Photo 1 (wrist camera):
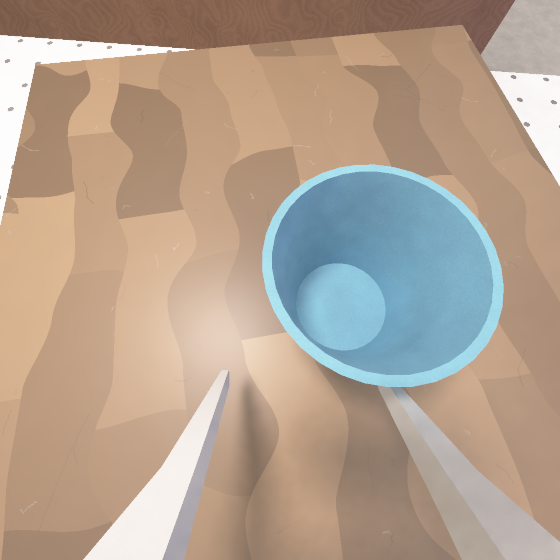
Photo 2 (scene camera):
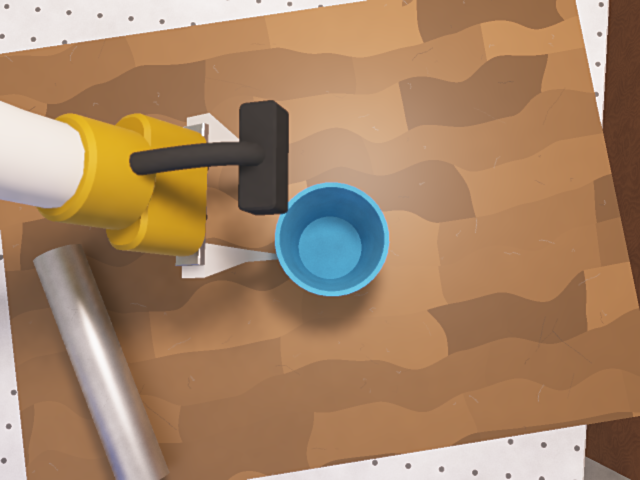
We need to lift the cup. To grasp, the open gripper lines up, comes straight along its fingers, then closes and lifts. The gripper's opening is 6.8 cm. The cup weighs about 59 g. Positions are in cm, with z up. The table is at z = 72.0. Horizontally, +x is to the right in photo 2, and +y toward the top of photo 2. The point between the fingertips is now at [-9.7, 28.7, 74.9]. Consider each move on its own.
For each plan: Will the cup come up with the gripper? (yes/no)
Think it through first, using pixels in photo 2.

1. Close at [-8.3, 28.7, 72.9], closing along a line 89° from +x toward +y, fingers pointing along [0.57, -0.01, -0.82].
Open fingertips: [297, 257] and [298, 177]
Their height above the table: 0.9 cm
Way in: a finger hits the cup at [289, 255].
Answer: no

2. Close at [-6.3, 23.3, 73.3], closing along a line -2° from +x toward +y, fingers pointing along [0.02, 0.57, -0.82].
Open fingertips: [280, 279] and [362, 282]
Their height above the table: 1.3 cm
Way in: clear.
The fingers overlap it by 1.7 cm from their tips.
They only catch its edge, so the first finger pushes it aside.
Answer: no
